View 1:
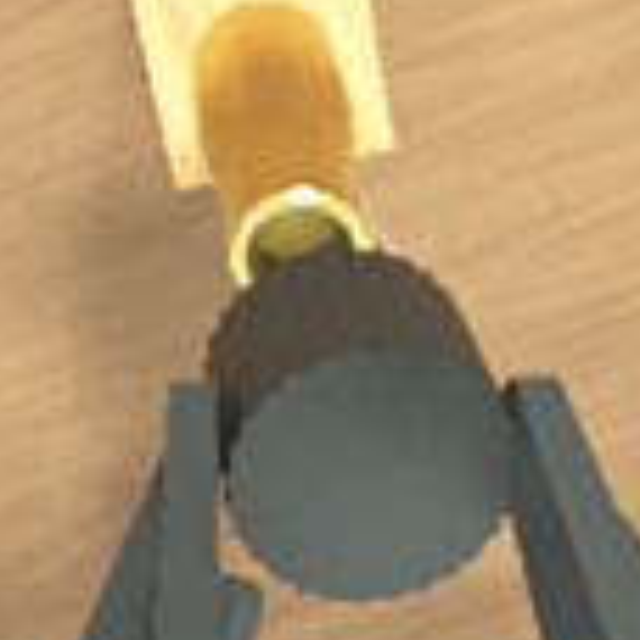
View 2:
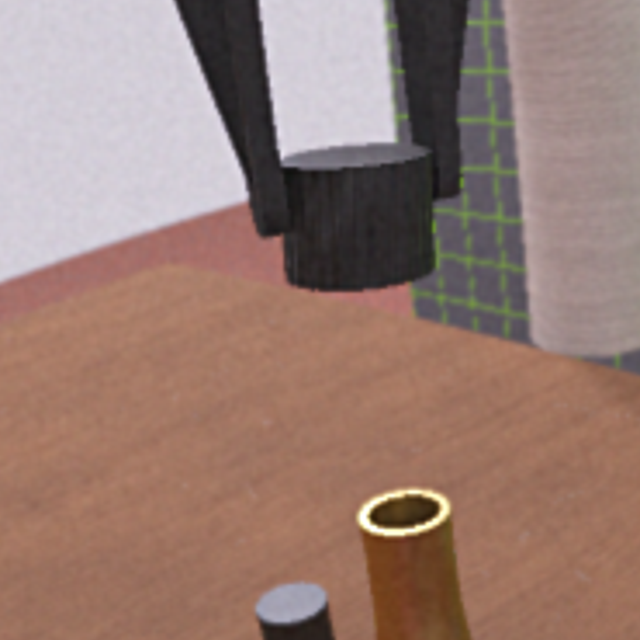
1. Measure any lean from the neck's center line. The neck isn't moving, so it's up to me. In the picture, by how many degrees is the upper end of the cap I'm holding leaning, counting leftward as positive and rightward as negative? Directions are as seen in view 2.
-3°
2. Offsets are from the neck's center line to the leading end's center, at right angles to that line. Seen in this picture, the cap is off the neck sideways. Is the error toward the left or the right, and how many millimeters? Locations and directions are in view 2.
Toward the left, 1.8 mm
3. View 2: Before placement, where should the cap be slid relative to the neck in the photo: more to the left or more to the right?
It should be slid more to the right.
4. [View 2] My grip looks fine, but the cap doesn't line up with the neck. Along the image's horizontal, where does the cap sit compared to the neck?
To the left of it.
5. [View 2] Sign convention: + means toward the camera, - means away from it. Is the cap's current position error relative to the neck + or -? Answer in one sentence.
The error is -.
